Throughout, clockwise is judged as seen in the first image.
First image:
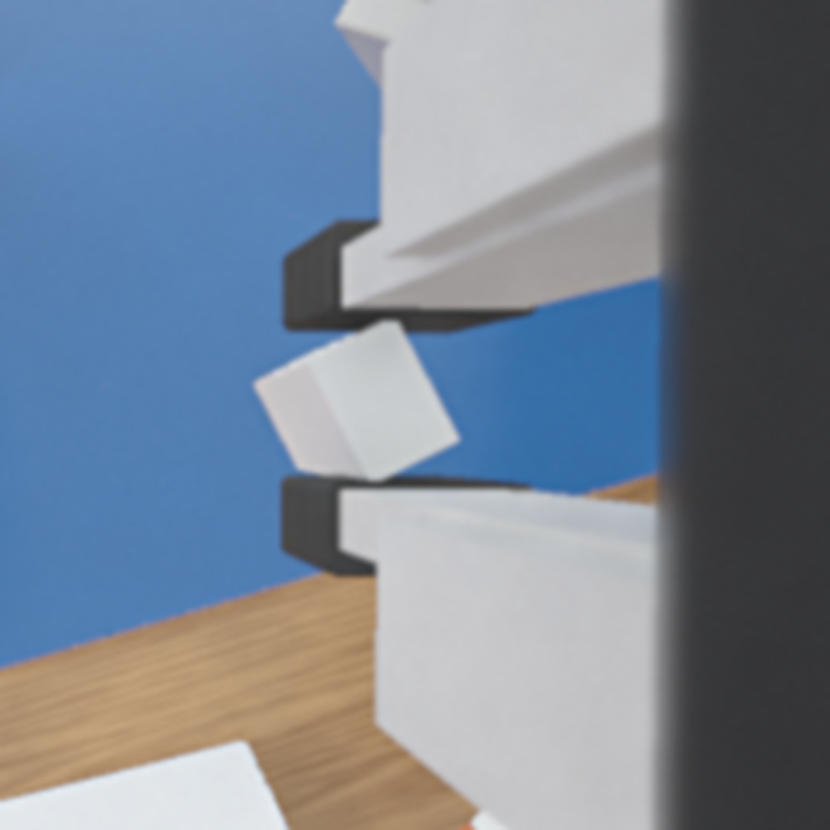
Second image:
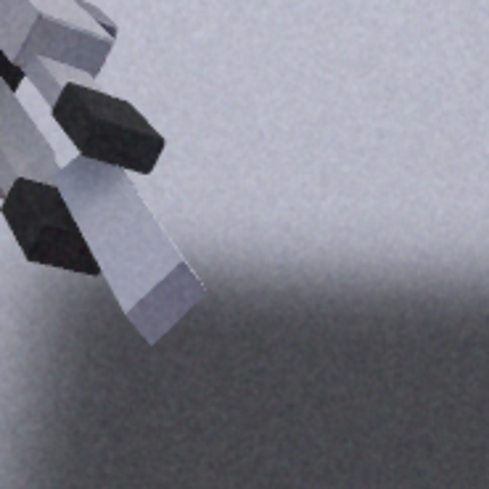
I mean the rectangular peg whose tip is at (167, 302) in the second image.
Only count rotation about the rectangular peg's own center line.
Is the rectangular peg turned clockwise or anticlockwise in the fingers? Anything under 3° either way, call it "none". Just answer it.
Anticlockwise
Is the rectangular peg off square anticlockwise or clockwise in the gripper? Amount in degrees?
28° anticlockwise
